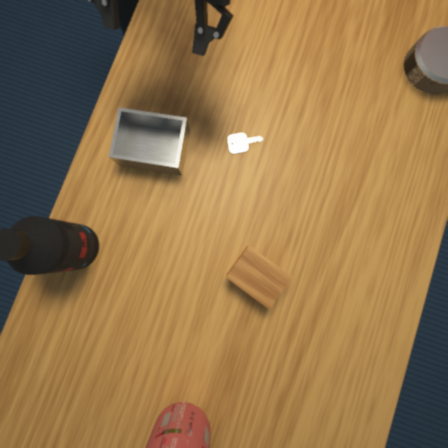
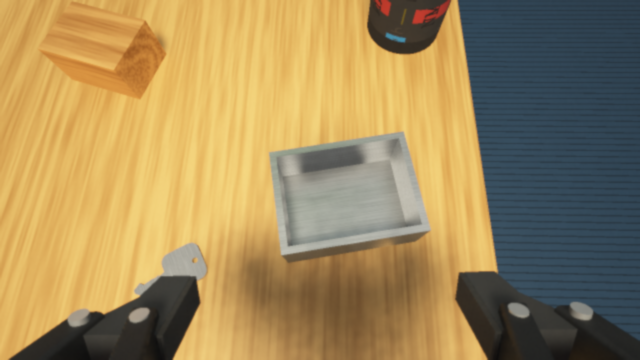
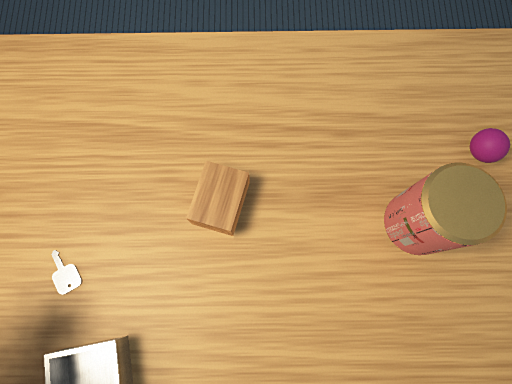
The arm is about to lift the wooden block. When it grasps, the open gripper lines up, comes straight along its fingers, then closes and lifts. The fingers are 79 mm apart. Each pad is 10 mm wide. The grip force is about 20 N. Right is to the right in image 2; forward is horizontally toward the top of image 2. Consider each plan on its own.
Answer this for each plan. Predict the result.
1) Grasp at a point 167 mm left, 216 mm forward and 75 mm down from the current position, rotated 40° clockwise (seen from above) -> The fingers miss it, and close on air.
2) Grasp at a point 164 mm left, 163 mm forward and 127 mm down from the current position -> It slips out as the fingers close.
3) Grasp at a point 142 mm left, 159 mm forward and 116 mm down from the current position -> A finger catches its edge, and pushes it aside.
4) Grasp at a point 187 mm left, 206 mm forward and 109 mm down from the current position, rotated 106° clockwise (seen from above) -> It's held firmly, and lifts cleanly.
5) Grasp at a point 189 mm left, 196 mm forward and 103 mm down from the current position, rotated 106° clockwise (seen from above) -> It's held firmly, and lifts cleanly.
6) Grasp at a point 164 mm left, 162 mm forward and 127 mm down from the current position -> It slips out as the fingers close.
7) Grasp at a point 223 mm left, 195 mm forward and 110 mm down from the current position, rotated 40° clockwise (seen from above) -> A finger hits the wooden block on the way in.
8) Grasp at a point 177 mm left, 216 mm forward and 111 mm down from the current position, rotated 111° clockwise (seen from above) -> A finger hits the wooden block on the way in.
